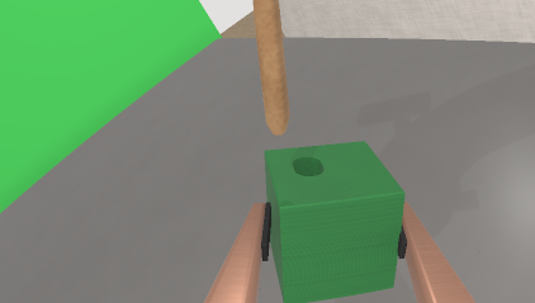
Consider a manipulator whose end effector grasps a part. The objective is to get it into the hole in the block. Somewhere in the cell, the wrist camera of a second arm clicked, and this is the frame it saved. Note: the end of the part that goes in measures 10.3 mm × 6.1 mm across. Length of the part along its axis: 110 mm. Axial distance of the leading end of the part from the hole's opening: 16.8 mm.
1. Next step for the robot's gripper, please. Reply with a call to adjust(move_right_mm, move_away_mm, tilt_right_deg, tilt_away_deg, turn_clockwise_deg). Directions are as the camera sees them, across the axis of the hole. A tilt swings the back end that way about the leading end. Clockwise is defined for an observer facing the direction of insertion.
adjust(8.5, 9.3, 4, 1, -20)
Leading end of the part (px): x=279, y=130
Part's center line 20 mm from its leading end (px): x=272, y=65
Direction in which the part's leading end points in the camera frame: [0.08, 0.94, 0.33]
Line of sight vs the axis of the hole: 62°
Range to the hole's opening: 14.6 cm
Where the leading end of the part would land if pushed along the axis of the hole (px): x=281, y=180
